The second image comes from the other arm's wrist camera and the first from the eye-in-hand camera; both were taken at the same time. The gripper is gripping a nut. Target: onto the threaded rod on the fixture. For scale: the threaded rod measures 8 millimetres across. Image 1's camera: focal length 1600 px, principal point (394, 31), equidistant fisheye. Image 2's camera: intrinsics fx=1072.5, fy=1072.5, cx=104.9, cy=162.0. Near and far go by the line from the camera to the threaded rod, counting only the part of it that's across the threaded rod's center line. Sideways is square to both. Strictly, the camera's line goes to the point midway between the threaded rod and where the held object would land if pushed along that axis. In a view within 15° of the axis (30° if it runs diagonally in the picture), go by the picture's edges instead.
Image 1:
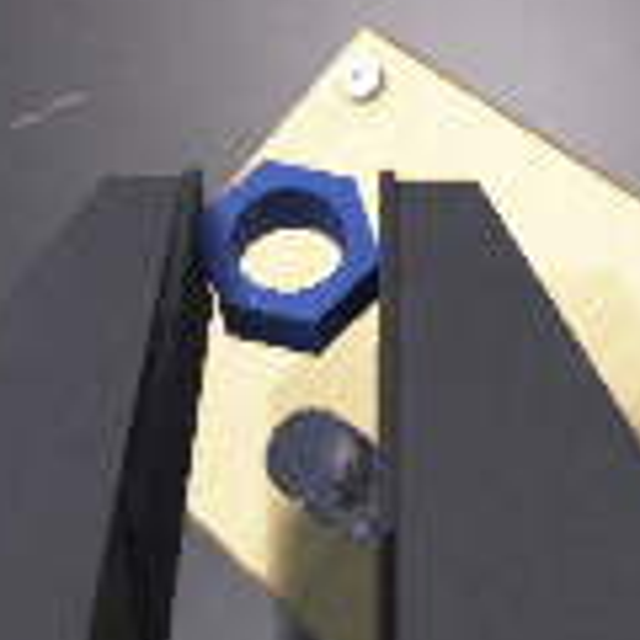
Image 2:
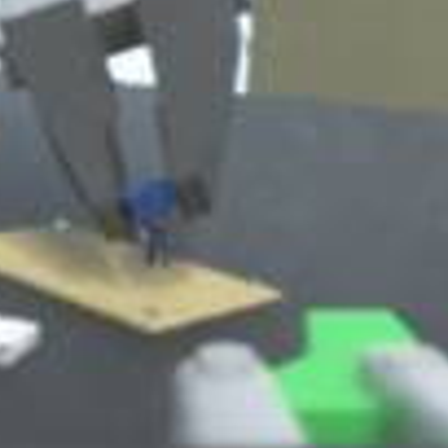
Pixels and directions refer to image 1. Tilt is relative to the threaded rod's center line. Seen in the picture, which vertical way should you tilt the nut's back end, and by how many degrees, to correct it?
Down, 16°
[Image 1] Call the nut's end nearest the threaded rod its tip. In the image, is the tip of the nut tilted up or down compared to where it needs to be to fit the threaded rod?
down
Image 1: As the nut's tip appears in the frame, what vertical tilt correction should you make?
Tip tilted up
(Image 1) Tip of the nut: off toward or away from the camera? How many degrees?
Away, 15°
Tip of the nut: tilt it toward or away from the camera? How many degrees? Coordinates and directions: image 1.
Toward, 15°
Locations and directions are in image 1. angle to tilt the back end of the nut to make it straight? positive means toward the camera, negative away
-15°
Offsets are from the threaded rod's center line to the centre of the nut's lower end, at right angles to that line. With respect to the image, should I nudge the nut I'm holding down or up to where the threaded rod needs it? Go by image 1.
down
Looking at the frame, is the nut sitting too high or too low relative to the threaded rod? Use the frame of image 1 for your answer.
Too high
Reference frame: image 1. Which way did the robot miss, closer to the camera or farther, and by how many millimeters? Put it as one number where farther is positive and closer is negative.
+9.0 mm
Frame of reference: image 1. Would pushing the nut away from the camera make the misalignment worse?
Yes
